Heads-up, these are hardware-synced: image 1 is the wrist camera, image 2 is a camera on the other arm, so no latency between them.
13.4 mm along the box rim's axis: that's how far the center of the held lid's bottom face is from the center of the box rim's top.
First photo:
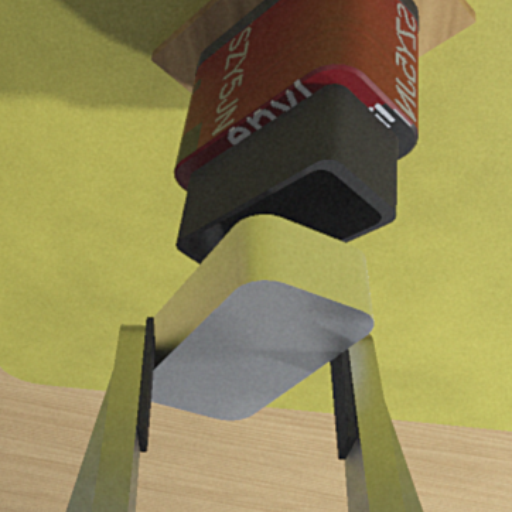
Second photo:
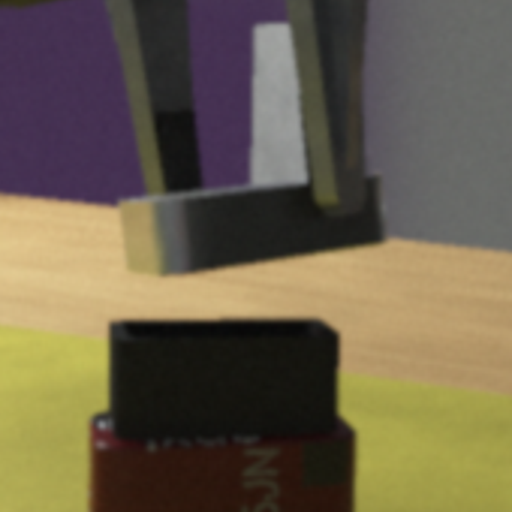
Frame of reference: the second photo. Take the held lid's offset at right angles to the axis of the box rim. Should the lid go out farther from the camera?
No

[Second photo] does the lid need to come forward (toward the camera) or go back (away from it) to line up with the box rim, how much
forward, 1 mm

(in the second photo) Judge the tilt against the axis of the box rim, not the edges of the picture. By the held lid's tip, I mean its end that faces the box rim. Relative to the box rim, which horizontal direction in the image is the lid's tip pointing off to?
Right

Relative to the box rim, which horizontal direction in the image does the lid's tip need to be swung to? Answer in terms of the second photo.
Left

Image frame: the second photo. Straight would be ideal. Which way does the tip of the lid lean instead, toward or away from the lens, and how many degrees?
Toward the lens, 2°

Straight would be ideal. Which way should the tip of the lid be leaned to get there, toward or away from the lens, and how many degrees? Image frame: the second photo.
Away from the lens, 2°

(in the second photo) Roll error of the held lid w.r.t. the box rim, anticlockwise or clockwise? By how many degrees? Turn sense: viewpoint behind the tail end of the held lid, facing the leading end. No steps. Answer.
14° anticlockwise

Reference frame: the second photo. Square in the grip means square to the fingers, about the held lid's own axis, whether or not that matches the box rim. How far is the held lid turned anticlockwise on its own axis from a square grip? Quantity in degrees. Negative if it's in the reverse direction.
-27

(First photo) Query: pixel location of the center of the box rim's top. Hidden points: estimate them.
(278, 232)

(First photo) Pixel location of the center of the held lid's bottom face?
(244, 301)

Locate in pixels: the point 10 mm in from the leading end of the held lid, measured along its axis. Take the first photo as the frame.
(244, 347)

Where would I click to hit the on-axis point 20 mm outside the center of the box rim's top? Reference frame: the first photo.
(267, 323)

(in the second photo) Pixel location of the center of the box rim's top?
(223, 328)

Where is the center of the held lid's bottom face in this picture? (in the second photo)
(259, 256)

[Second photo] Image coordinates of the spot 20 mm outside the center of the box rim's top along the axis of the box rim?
(225, 220)

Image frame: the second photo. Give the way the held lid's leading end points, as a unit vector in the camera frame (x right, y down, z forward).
[0.10, 0.99, 0.11]

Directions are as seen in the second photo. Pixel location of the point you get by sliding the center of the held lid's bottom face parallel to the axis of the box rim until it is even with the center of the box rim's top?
(257, 327)

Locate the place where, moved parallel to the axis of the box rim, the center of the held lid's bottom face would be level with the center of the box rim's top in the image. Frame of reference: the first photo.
(252, 243)
